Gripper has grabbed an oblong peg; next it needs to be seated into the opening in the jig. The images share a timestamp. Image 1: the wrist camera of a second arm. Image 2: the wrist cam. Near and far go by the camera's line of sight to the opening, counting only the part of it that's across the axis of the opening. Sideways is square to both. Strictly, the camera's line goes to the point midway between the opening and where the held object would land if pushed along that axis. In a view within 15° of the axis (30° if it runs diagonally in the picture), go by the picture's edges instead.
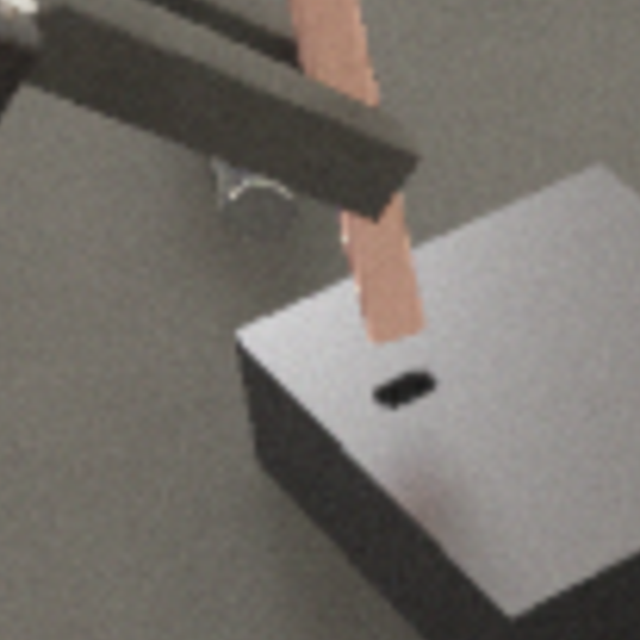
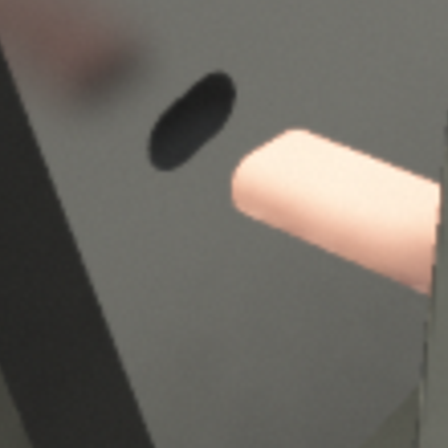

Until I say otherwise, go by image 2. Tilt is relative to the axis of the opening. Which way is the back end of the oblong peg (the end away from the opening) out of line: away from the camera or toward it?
Toward it
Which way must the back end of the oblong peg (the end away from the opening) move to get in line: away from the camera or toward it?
Away from the camera
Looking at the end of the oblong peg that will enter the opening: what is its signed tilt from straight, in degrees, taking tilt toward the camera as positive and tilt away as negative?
-9°
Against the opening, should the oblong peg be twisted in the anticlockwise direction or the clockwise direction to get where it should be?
anticlockwise
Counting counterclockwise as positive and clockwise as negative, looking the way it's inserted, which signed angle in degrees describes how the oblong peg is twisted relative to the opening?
-13°
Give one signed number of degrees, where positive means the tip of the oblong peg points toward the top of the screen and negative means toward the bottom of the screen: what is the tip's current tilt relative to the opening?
-4
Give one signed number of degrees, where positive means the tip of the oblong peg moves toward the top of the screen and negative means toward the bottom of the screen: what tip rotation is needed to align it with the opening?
4
